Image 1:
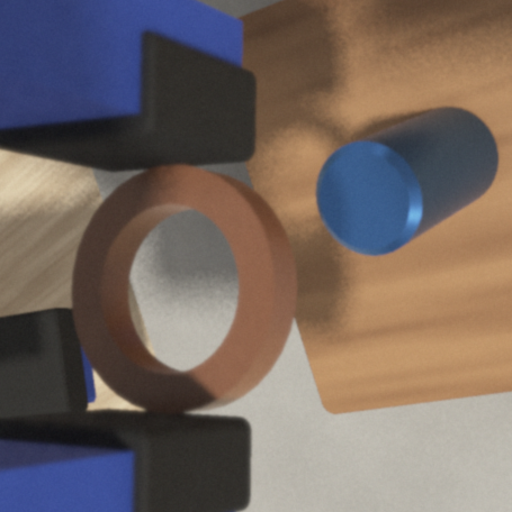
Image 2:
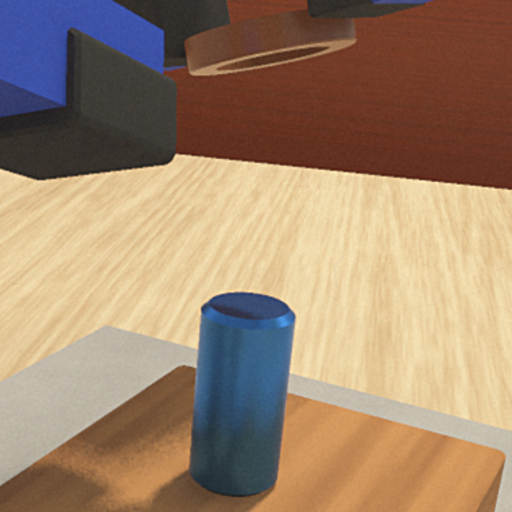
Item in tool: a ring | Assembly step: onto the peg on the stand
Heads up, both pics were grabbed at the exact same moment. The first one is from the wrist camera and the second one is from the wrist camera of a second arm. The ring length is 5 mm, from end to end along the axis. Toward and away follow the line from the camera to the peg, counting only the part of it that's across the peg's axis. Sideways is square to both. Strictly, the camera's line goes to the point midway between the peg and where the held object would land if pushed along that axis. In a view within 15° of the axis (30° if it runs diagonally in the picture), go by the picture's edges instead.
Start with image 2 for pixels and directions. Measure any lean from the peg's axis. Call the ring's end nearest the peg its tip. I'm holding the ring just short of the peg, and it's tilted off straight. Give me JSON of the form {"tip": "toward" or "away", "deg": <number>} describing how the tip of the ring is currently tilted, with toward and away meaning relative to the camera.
{"tip": "toward", "deg": 11}

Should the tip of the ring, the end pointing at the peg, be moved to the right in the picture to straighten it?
No

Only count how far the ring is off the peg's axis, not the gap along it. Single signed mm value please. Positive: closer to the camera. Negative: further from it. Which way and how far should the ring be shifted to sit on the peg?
-1.1
